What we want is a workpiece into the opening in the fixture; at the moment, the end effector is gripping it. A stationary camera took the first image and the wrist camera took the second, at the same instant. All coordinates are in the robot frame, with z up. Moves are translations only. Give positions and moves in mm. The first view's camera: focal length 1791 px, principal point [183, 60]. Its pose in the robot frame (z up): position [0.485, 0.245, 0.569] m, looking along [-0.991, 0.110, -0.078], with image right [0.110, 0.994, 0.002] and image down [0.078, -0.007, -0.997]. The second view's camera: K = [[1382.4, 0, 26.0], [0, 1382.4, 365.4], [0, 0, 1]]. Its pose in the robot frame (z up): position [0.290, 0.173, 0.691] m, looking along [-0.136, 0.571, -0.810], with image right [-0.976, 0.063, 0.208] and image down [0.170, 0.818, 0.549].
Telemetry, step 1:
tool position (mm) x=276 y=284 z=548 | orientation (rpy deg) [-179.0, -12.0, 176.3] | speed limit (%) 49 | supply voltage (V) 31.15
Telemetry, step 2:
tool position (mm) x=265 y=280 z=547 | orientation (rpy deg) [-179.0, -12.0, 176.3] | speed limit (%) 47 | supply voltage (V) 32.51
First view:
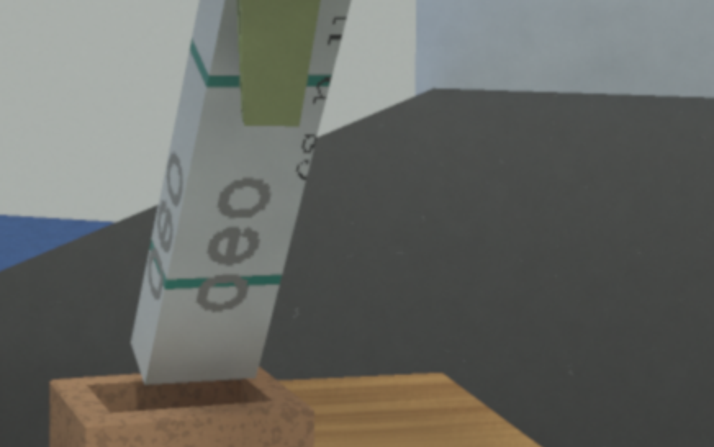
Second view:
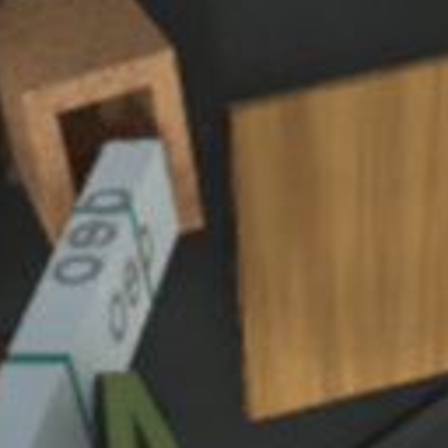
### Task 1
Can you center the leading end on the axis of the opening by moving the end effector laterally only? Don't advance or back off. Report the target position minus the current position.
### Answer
x=3 y=-2 z=0
